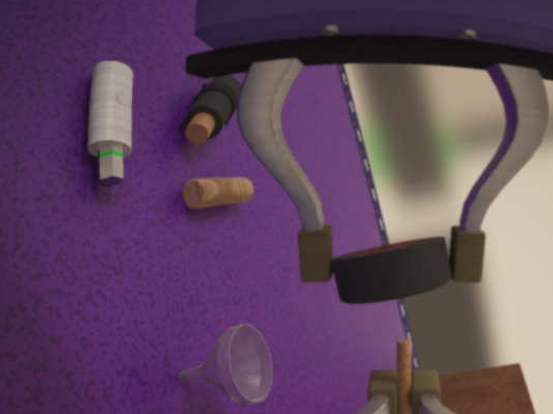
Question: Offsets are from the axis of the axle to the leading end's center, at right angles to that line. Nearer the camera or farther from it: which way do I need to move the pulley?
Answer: Nearer the camera.
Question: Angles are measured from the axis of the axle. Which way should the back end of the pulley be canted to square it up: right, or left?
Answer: It should be canted right.
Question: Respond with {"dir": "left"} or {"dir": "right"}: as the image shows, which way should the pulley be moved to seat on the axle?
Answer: {"dir": "right"}
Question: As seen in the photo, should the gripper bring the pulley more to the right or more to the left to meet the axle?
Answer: It should bring it more to the right.
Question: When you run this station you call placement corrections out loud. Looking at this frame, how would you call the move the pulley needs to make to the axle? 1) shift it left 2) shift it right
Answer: 2
